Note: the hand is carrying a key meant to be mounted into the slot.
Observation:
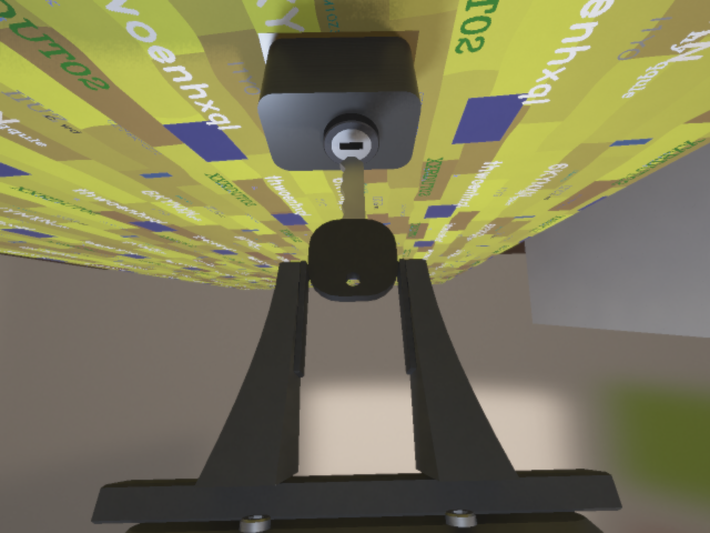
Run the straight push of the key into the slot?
Yes. It's lined up and straight, so guide it straight in.

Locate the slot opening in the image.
(351, 146)

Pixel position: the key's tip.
(351, 159)

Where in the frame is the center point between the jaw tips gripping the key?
(352, 265)

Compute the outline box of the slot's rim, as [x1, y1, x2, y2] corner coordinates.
[339, 142, 363, 149]

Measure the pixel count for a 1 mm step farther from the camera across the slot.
2.3

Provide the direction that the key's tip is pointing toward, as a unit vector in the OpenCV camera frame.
[-0.01, -0.88, 0.47]

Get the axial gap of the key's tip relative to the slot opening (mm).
7 mm

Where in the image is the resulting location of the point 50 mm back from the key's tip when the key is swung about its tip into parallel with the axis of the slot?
(354, 297)

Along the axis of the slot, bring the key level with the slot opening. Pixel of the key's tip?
(351, 146)

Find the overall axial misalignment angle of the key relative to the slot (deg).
0 deg
